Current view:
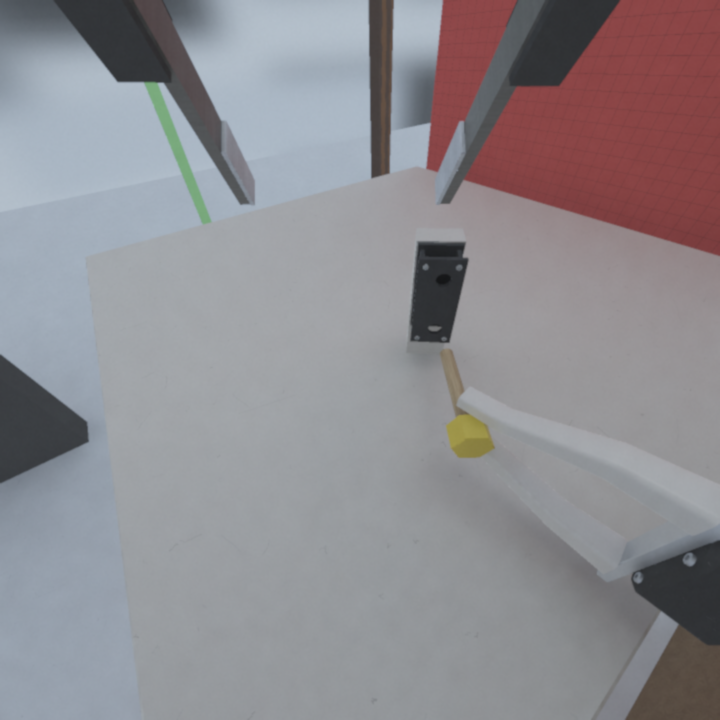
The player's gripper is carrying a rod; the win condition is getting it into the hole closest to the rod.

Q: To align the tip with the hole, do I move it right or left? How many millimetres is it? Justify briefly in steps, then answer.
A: Tip at (446, 353), hole at (434, 329)
Gap along the axis ≈ 29.0 mm
Pushed straight in, it lands at (443, 328)
Its miss has a component of 8.6 px right
Scale that way ≈ 1.23 px/mm
Offset = 8.6 / 1.23 = 7.0 mm
=> 7.0 mm left
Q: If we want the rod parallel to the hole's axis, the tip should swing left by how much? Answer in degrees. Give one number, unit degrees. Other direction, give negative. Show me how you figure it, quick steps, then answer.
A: Tip at (446, 353)
50 mm back along its center line: (460, 405)
If it were straight, that would be at (452, 406)
The difference has a component of 8.9 px right
At about 1.59 px/mm, that's 8.9 / 1.59 = 5.6 mm
Its back end leans asin(5.6 / 50) = 6° that way, so its tip points left
=> -6
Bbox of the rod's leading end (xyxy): [439, 348, 452, 357]
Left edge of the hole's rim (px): (428, 329)
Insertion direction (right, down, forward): [0.12, -0.72, 0.68]
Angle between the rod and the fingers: 45°
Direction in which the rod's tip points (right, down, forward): [0.01, -0.70, 0.71]
